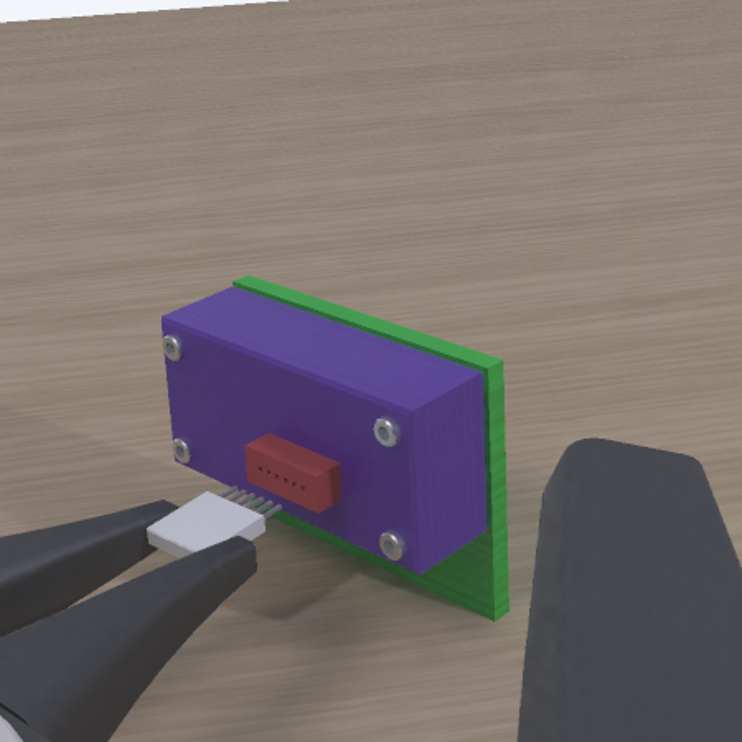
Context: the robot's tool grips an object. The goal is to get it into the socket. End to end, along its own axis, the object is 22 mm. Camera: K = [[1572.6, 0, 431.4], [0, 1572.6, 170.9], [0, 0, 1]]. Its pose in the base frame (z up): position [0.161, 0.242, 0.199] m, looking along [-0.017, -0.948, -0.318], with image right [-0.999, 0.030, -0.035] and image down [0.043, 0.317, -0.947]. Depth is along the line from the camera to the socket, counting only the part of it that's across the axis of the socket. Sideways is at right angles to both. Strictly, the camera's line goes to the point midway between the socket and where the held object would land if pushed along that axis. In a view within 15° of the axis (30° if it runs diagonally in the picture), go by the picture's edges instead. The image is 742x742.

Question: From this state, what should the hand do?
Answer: Swing the object's tail end 3 degrees up in the image, pivoting on its tip. Shift the object 0.9 mm up in the image and 0.6 mm away from the camera. Then push it straight in.
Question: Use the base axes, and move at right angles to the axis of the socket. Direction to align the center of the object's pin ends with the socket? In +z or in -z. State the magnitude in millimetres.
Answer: 0.4 mm +z
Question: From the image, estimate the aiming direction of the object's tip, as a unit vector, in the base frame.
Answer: [-0.66, -0.75, 0.04]
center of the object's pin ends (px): [258, 496]
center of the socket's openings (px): [281, 478]
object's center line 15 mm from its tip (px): [203, 531]
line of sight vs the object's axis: 56 degrees
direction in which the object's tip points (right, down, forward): [0.64, -0.30, 0.71]
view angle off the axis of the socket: 55 degrees
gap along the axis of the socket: 7.4 mm
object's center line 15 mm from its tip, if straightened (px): [201, 528]
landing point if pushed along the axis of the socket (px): [284, 482]
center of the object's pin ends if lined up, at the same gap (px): [254, 493]
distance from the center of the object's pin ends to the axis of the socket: 1.1 mm
